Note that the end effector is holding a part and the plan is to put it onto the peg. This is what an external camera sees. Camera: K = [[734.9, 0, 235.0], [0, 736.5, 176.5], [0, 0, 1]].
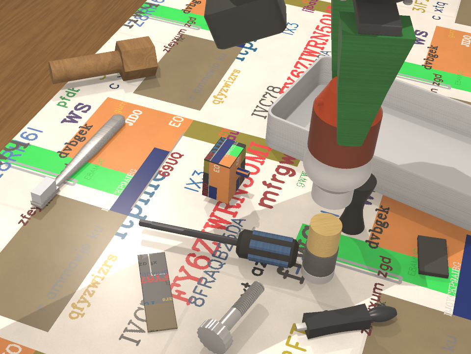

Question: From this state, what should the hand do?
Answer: It's lined up and straight, so slide it straight on.
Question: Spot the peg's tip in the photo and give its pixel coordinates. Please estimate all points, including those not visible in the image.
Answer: [326, 224]
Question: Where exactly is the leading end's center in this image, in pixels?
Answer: [331, 195]
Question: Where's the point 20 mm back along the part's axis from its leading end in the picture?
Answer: [335, 173]
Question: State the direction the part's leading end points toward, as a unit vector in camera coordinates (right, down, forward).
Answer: [-0.05, 0.75, 0.66]
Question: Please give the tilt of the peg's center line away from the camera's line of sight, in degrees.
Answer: 46 deg
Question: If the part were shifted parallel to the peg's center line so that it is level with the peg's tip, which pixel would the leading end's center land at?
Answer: [326, 224]
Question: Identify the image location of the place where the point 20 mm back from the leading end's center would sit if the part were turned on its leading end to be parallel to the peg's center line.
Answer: [335, 173]
